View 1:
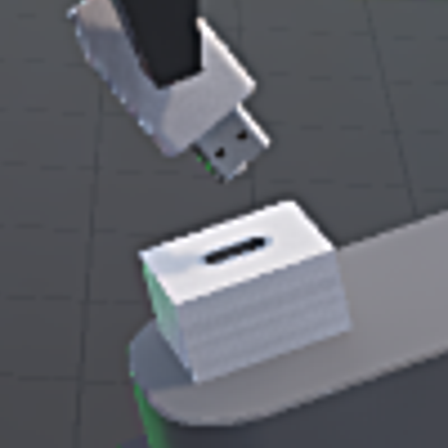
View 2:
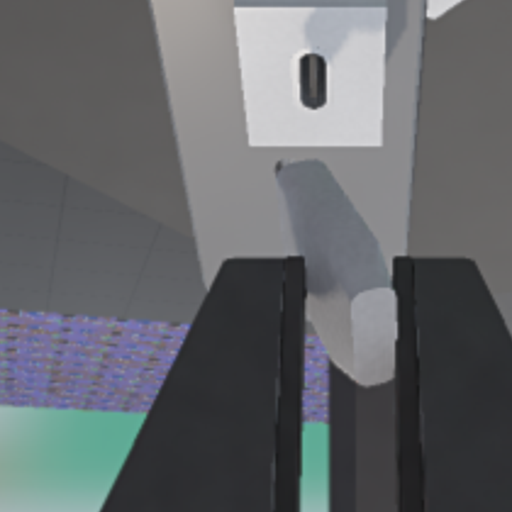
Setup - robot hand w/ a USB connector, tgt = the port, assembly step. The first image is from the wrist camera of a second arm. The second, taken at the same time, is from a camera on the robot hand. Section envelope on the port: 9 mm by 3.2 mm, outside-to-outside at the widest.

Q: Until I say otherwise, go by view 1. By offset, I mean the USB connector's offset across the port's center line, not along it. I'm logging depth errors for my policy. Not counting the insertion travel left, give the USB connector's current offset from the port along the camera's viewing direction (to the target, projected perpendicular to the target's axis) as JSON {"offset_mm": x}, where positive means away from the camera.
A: {"offset_mm": -1.9}

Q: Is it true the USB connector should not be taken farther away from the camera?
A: No

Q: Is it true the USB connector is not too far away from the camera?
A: Yes

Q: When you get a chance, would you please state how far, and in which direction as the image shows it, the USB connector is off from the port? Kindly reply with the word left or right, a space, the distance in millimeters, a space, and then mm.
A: right 4.1 mm

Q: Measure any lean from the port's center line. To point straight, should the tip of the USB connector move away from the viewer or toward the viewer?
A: away

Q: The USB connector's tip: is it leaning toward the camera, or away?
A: toward

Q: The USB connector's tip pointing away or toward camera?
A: toward

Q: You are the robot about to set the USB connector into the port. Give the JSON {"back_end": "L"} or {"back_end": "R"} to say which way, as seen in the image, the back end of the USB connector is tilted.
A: {"back_end": "L"}

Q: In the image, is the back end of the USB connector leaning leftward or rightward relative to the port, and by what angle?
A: Leftward, 25°

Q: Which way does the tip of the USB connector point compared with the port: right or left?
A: Right
